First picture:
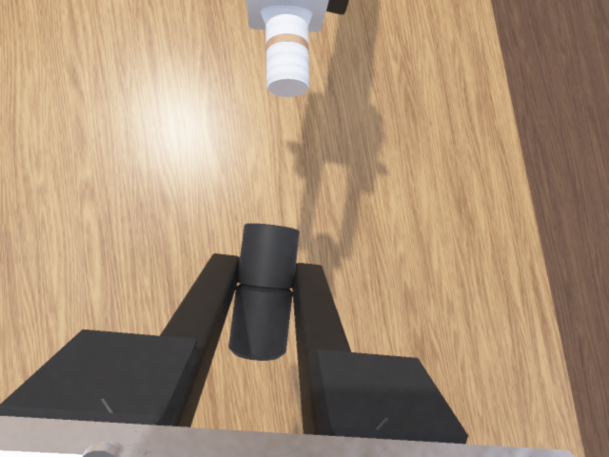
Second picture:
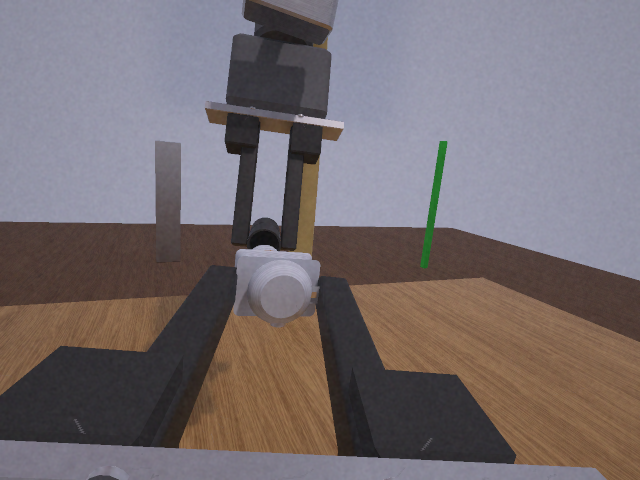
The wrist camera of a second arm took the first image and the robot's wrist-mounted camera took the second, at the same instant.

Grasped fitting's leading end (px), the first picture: [288, 88]
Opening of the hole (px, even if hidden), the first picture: [272, 227]
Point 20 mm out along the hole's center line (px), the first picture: [277, 178]
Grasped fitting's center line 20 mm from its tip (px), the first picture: [287, 39]
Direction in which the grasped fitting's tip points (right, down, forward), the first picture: [0.02, 1.00, -0.04]
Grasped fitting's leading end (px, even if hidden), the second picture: [263, 261]
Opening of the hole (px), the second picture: [264, 245]
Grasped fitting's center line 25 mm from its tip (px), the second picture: [270, 274]
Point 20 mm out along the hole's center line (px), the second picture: [263, 252]
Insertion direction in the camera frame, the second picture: [-0.13, -0.22, 0.97]
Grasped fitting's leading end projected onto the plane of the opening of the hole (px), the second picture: [265, 237]
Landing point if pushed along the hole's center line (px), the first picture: [271, 226]
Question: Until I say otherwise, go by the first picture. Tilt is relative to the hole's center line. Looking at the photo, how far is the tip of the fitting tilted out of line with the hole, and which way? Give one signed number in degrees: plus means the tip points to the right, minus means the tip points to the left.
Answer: 8°
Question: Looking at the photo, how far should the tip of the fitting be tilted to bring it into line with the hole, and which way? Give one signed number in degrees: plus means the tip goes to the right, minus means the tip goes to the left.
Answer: -8°
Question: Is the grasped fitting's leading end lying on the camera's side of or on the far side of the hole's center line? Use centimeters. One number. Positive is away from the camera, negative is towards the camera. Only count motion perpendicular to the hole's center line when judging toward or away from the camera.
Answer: -0.51
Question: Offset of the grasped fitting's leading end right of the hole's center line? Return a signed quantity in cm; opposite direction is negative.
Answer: -0.03
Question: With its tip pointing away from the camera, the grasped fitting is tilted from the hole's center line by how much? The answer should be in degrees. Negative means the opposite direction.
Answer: 3
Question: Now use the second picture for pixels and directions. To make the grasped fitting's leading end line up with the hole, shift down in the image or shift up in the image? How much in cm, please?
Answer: 0.50 cm down
